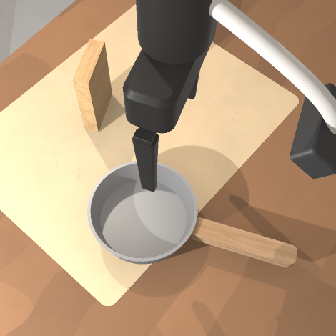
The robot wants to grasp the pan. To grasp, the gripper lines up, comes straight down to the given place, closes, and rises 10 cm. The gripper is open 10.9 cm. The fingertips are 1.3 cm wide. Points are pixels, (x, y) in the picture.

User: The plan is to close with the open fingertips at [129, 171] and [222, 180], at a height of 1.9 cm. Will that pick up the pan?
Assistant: No.
